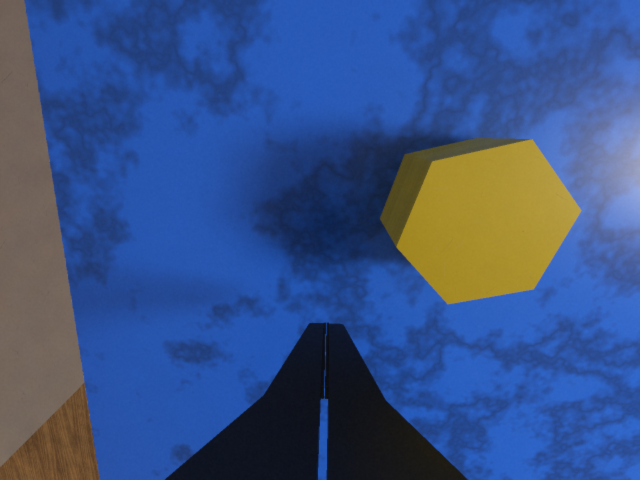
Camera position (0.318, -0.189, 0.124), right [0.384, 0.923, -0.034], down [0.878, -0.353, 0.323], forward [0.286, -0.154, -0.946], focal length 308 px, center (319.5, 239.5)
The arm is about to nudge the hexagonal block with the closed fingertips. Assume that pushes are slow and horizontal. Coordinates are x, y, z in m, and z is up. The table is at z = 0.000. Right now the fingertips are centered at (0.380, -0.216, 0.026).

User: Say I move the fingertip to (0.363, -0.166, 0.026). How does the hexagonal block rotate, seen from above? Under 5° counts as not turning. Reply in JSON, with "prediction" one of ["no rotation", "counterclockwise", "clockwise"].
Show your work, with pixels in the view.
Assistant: The push goes from (326, 327) to (445, 239).
In the view, it goes mostly right.
The center of mass is at (463, 215). Projected to the push's height, it's at (474, 222).
The push's line passes through the center of mass.
Pushing right, through the center of mass, slides it with almost no turn.
Answer: {"prediction": "no rotation"}

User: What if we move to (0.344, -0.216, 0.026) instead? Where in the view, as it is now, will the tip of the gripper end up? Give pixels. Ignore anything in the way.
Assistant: (285, 240)
